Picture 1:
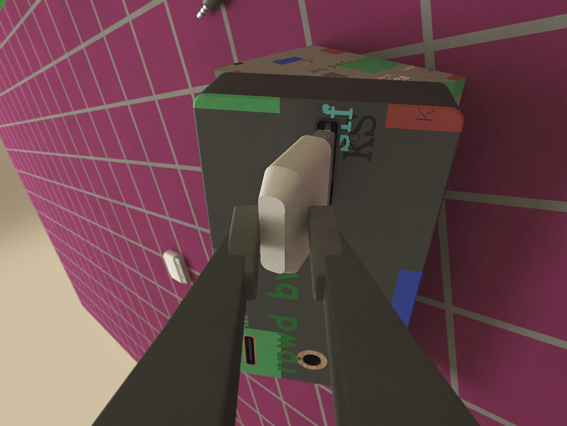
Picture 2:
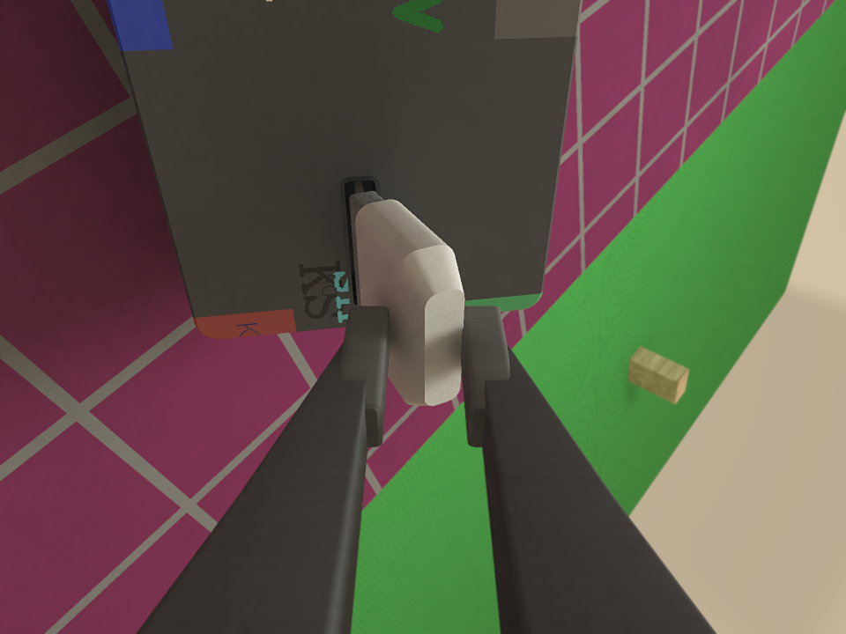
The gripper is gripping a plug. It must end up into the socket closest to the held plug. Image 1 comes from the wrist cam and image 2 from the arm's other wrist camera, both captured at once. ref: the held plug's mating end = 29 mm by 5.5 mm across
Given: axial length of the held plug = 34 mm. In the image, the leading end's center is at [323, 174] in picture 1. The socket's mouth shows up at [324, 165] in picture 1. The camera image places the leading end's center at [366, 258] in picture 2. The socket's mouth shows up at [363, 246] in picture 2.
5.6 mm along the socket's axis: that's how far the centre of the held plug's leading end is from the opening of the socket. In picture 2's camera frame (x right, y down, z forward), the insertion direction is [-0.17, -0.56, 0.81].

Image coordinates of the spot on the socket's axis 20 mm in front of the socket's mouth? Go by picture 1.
[318, 199]

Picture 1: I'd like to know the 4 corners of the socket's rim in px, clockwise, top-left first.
[317, 120], [338, 121], [331, 205], [313, 203]

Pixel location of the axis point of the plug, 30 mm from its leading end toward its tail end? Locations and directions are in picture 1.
[280, 227]

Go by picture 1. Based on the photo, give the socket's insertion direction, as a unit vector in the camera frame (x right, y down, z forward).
[0.17, -0.56, 0.81]

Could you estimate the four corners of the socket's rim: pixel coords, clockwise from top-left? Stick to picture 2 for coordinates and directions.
[343, 181], [375, 179], [381, 303], [353, 306]

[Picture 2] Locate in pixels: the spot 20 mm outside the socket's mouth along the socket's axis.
[373, 296]

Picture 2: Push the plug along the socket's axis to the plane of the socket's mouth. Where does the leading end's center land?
[363, 245]

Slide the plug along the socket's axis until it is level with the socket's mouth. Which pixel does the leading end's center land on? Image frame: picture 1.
[324, 166]

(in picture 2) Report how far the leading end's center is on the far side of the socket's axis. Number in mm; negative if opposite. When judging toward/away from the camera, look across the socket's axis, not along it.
-0.2

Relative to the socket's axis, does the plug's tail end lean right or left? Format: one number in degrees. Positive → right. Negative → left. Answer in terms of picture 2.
16

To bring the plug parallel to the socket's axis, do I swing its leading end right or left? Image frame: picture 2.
Right

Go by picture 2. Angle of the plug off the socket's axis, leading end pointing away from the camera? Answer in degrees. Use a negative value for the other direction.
-2

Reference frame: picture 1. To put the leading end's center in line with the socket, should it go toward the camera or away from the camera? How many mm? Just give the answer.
Toward, 0.2 mm

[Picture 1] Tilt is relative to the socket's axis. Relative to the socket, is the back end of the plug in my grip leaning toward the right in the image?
No

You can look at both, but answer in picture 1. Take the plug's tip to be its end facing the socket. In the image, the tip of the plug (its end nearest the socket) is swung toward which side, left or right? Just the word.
right
